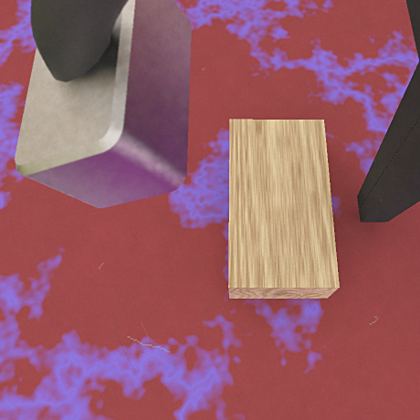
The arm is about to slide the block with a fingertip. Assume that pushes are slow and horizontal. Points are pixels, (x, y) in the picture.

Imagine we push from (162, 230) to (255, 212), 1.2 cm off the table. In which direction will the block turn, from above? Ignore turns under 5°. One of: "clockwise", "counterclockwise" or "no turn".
no turn
